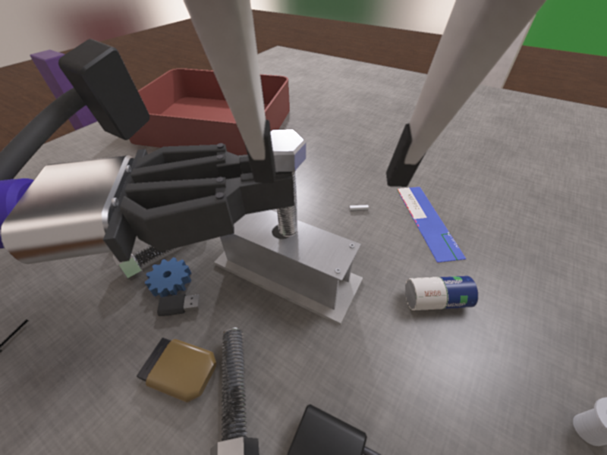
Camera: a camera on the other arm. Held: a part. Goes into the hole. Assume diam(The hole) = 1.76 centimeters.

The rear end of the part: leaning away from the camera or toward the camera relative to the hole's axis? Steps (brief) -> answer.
If it were straight, the part would be seen about 44° from end-on
It's seen about 40° from end-on
Its rear end leans 44 - 40 = 4° toward the camera, so its tip points away from the camera
So: Toward
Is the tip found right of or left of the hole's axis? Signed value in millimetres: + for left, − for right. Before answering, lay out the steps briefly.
Tip at (288, 229), hole at (282, 231)
Gap along the axis ≈ 0.6 mm
Pushed straight in, it lands at (288, 230)
Its miss has a component of 6.1 px right
Scale that way ≈ 1.22 px/mm
Offset = 6.1 / 1.22 = 5.0 mm
So: -5.0
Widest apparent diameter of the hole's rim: 21 px
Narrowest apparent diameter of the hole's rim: 15 px
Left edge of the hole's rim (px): (271, 232)
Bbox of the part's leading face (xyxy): [279, 223, 297, 236]
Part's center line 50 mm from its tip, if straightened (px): (284, 180)
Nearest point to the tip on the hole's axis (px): (282, 230)
